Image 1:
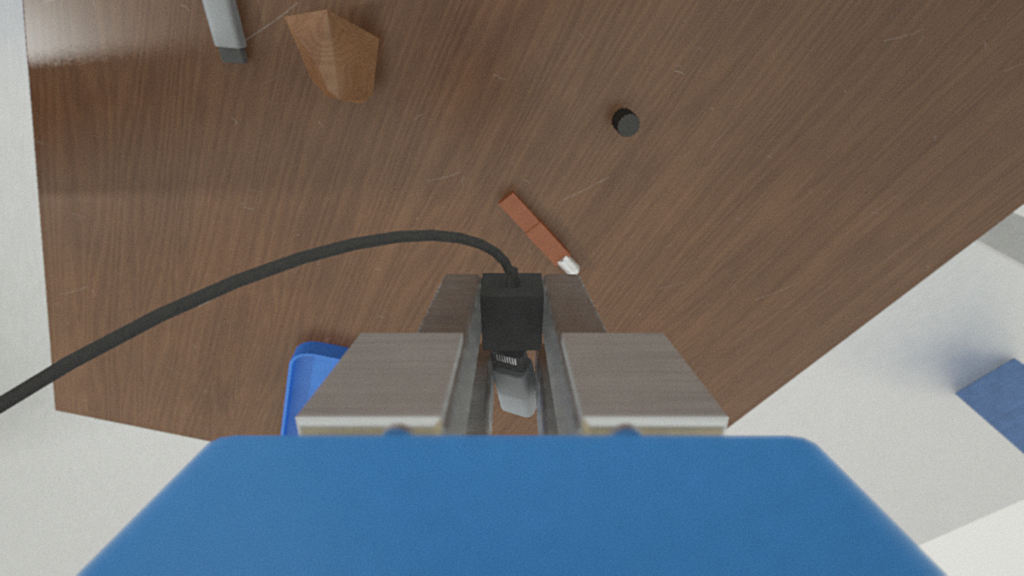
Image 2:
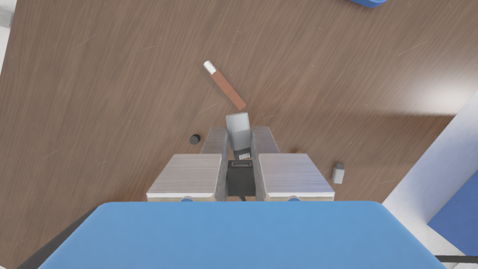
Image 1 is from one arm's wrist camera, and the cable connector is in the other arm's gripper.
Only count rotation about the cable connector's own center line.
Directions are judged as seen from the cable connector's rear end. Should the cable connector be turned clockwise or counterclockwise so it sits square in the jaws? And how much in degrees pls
Clockwise, 25°
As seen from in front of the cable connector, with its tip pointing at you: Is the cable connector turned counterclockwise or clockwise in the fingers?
Clockwise
